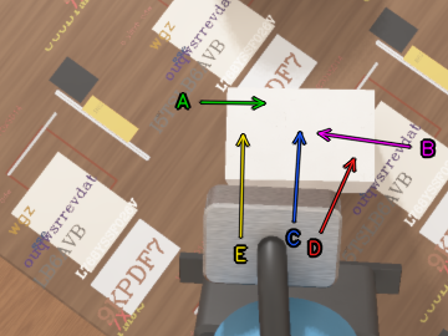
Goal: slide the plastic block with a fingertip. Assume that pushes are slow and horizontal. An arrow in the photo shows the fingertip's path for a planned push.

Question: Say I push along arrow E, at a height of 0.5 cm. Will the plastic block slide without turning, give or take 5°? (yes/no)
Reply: no
